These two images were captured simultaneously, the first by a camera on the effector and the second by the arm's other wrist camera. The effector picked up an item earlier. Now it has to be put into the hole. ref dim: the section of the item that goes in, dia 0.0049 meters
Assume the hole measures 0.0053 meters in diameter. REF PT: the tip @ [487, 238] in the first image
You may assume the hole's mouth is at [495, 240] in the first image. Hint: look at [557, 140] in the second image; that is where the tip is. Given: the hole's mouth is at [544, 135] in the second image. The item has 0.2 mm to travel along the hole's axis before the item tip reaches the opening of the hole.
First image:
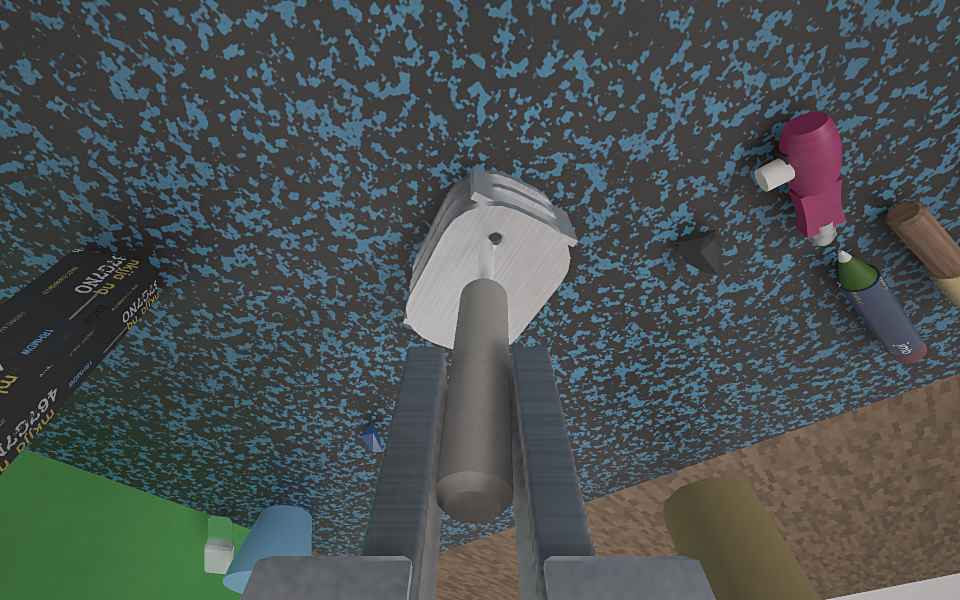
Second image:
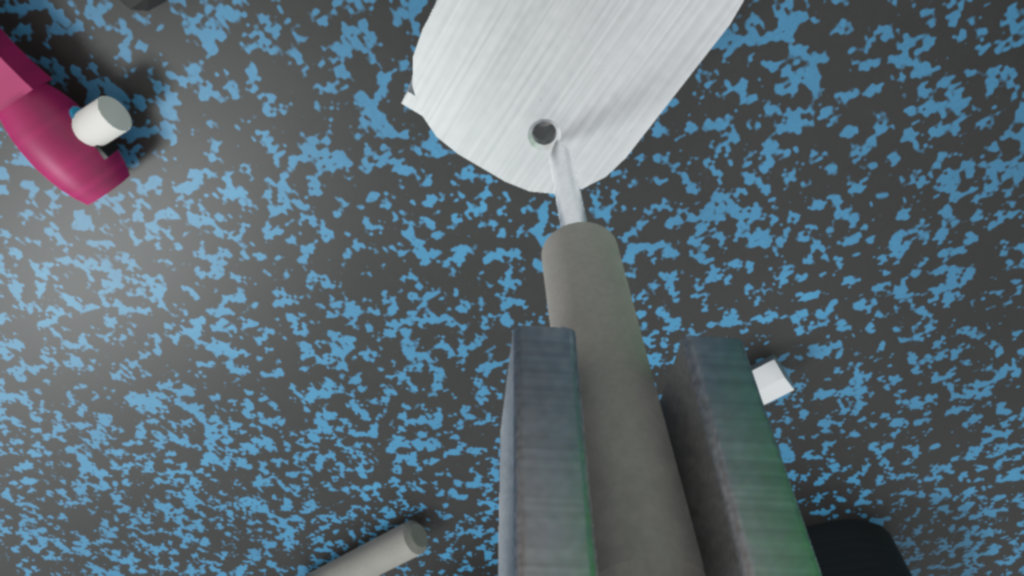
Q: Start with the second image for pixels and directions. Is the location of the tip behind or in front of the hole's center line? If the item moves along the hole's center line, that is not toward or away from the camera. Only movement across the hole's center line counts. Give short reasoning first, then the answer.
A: The second image: tip at [557, 140], hole at [544, 135]
The first image: tip at [487, 238], hole at [495, 240]
Let g be the gap along the axis, d the offset away from the second image's camera, and s the offset to the right in the second image
s ≈ 2.7 mm
In the second image it looks 1.4 mm out along the axis: 0.36 g + 0.93 d - 0.02 s = 1.4
In the first image it looks -1.0 mm out along the axis: 0.52 g - 0.85 d + 0.07 s = -1.0
Solving: g = 0.2 mm, d = 1.5 mm
Final answer: Behind
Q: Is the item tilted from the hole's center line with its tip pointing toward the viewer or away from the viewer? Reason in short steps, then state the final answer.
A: If it were straight, the item would be seen about 22° from end-on
It's seen about 29° from end-on
Its tail end leans 29 - 22 = 7° away from the viewer, so its tip points toward the viewer
Final answer: Toward
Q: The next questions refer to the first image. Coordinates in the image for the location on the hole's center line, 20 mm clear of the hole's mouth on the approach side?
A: [498, 272]
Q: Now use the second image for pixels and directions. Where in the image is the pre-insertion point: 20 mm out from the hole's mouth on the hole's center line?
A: [547, 174]
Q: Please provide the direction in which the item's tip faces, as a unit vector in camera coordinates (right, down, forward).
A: [-0.04, -0.64, 0.77]
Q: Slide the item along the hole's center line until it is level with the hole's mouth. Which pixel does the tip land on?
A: [557, 140]
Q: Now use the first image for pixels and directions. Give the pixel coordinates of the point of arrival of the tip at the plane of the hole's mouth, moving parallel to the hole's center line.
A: [487, 238]
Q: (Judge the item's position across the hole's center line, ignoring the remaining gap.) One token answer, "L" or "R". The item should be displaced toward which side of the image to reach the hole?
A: R
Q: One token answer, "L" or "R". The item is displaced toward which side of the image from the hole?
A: L
